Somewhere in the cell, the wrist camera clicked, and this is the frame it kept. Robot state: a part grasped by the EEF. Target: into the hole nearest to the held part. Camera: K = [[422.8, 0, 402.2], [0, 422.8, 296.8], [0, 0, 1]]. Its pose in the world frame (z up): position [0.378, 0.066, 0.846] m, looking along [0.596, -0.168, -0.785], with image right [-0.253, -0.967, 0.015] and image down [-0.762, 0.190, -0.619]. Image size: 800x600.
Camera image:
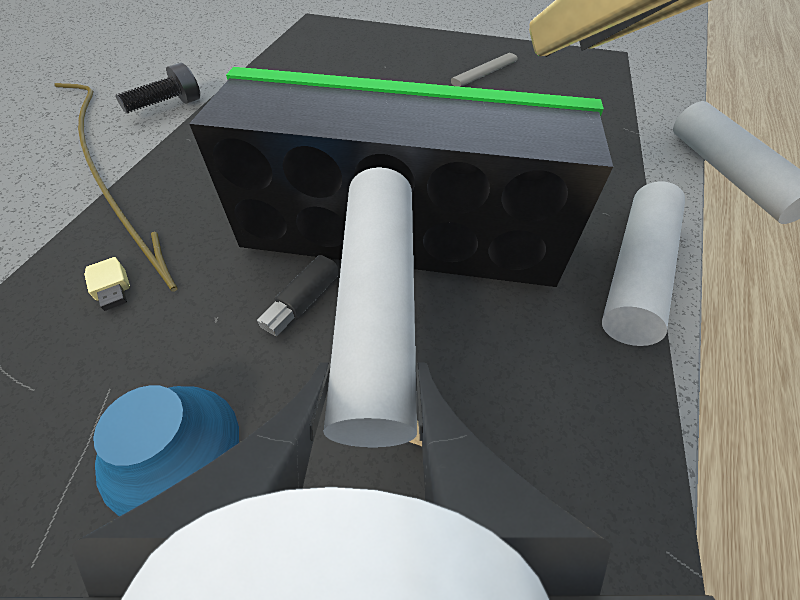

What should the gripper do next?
Swing the part's back end 9.6 degrees to the left, pivoting on its tip. Then slide it straight in.

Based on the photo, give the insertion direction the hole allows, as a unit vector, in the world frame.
[0.92, -0.40, 0.00]

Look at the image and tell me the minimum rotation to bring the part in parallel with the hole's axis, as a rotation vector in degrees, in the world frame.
[1, 3, -9]
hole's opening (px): (384, 181)
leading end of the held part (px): (380, 193)
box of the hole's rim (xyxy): [354, 153, 414, 205]
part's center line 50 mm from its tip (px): (377, 276)
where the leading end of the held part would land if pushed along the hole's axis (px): (384, 181)
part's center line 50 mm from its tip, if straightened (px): (357, 271)
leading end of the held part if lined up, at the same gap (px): (380, 193)
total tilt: 9.6 degrees
